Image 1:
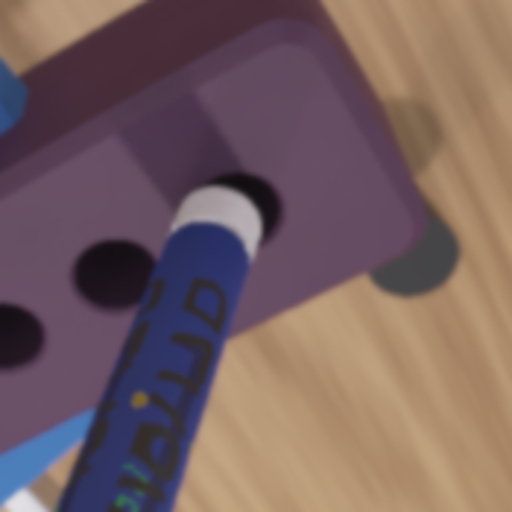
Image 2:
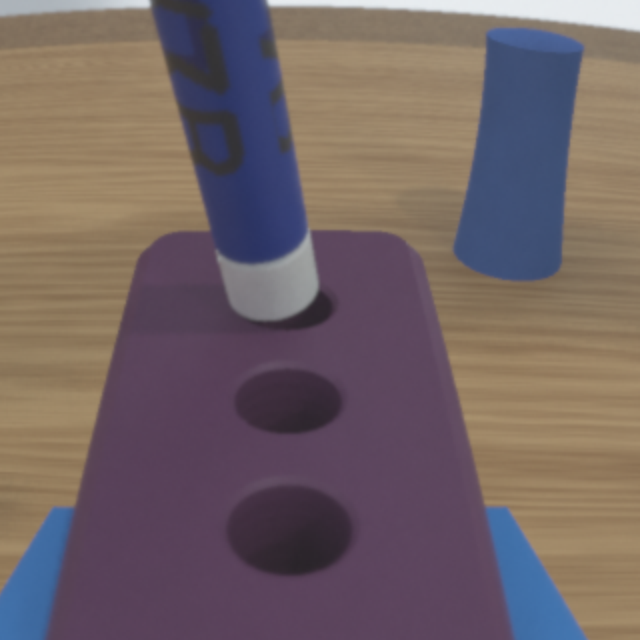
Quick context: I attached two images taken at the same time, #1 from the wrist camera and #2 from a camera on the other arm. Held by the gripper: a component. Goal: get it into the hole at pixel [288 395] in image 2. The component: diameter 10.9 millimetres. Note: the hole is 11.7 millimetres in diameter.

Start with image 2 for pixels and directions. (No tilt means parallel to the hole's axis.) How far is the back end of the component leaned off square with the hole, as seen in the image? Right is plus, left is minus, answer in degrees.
-9°
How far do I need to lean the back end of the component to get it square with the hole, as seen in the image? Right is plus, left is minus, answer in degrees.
9°
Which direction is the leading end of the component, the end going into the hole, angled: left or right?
right
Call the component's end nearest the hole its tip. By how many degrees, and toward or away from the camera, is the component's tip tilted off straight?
12 degrees, away from the camera.
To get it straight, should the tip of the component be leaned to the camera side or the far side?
Lean it 12° to the camera side.
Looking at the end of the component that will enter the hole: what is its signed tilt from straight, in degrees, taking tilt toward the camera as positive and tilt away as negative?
-12°
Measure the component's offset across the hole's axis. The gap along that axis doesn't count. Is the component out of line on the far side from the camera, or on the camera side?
On the far side from the camera, 17.1 mm.
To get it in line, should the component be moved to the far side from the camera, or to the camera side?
To the camera side, 17.1 mm.
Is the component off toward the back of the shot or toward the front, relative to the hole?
Toward the back
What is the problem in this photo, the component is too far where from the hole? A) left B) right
A
